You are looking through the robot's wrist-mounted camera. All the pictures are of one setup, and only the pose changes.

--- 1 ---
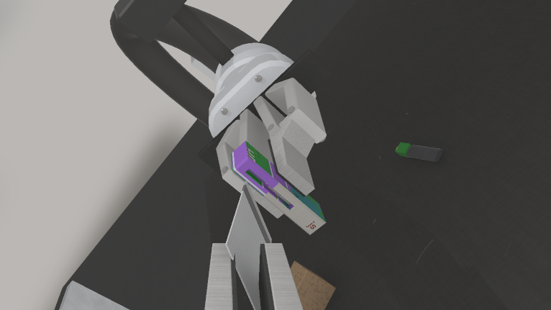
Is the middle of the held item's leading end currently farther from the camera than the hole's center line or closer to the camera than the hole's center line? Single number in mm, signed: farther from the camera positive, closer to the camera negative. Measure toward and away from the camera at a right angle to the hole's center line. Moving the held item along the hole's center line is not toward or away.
0.1
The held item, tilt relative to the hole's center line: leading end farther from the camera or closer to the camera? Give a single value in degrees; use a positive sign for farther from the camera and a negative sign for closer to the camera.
12
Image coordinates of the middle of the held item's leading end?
(258, 210)
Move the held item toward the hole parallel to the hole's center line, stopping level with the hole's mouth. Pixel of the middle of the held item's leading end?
(255, 192)

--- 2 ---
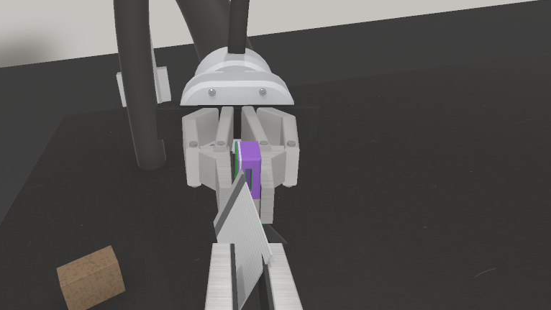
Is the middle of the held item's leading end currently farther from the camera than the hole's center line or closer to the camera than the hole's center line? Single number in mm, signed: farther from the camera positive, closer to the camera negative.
-2.8
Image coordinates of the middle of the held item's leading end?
(227, 196)
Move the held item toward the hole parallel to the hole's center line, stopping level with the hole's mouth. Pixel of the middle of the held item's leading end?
(227, 195)

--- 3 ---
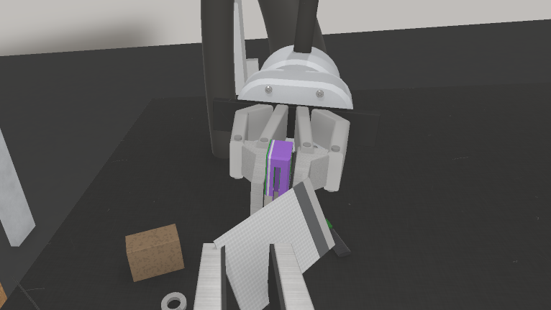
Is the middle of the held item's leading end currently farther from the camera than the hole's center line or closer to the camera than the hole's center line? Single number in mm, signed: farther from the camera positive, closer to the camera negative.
-7.4
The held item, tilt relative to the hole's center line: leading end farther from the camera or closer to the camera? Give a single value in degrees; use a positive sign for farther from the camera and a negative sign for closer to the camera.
-3
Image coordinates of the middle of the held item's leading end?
(321, 211)
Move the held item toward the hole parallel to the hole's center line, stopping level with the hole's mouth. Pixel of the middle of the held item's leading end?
(321, 189)

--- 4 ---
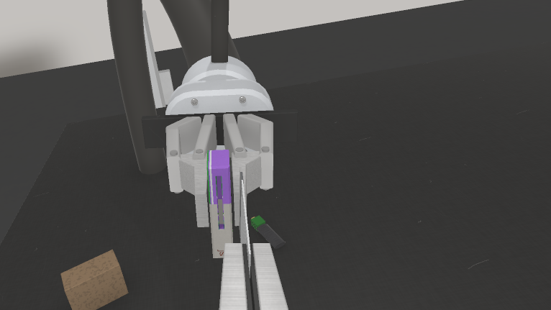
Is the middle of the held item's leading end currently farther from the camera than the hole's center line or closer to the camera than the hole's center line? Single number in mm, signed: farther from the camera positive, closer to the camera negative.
-12.2
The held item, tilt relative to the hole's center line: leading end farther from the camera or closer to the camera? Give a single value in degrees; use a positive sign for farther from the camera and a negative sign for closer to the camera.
0
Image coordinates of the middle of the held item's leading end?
(240, 195)
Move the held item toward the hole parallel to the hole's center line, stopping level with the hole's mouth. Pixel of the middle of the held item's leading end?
(239, 181)

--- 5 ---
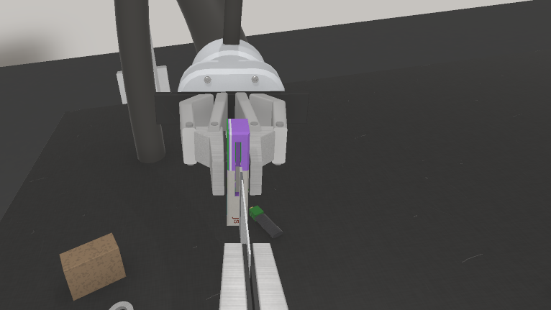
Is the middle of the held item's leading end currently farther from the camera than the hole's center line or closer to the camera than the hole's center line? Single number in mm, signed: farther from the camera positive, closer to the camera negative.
0.0
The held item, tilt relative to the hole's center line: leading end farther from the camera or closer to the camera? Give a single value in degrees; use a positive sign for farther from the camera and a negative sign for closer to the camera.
0
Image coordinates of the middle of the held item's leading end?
(240, 195)
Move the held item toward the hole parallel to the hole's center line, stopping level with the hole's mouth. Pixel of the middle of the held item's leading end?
(238, 170)

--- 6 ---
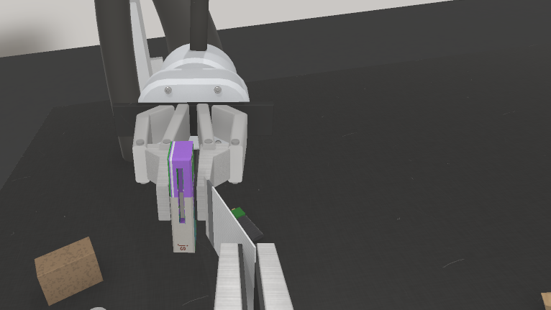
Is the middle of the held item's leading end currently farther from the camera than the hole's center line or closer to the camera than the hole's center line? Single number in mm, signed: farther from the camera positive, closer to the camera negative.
-2.7
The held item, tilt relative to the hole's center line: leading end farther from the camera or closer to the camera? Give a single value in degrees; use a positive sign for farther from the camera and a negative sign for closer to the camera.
9
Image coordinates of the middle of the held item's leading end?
(206, 205)
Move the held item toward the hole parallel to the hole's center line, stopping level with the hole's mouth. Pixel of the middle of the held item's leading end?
(206, 194)
